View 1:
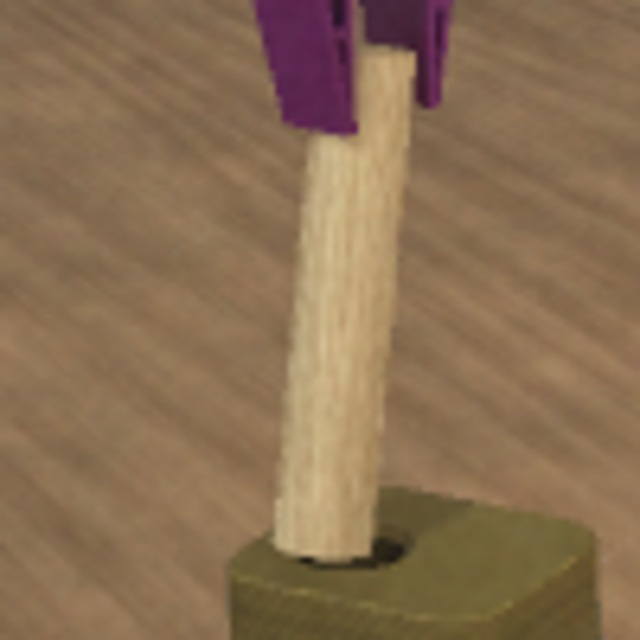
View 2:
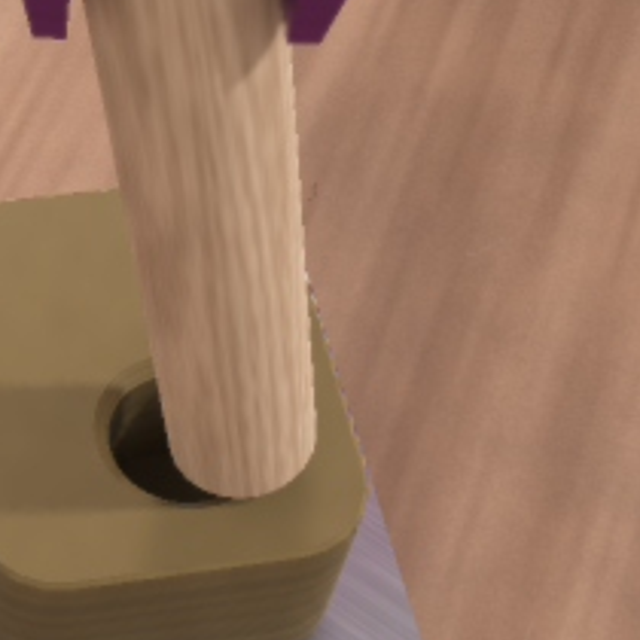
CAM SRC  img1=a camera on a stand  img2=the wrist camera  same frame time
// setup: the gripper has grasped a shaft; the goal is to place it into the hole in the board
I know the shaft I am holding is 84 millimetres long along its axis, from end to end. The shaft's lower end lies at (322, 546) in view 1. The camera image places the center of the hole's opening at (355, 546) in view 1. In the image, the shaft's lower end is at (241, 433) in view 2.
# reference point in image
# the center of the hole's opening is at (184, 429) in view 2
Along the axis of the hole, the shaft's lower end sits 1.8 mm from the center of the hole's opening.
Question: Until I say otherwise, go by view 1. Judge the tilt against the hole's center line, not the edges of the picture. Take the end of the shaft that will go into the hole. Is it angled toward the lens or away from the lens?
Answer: Toward the lens

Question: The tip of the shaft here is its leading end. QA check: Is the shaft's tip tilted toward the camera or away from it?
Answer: The tip is tilted 8° toward the camera.

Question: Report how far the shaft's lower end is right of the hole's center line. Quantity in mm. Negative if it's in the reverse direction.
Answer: -5.5

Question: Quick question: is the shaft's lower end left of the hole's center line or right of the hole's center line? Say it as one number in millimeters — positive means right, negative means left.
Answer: -5.5

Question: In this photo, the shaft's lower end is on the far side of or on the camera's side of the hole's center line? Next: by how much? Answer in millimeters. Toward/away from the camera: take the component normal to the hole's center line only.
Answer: Camera's side, 3.4 mm

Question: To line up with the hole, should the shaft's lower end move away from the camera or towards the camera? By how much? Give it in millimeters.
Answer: Away, 3.4 mm
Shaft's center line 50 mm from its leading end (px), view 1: (348, 252)
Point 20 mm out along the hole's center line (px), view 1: (349, 435)
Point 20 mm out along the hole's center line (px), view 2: (204, 330)
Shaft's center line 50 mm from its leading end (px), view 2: (205, 153)
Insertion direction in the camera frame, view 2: [-0.03, 0.54, 0.84]
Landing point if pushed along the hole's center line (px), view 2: (239, 442)
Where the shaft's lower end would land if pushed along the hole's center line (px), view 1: (323, 556)

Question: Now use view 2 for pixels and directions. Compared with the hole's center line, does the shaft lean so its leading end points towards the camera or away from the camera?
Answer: Away

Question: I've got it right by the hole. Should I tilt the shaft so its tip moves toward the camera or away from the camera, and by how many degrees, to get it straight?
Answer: Tip toward the camera, 3°
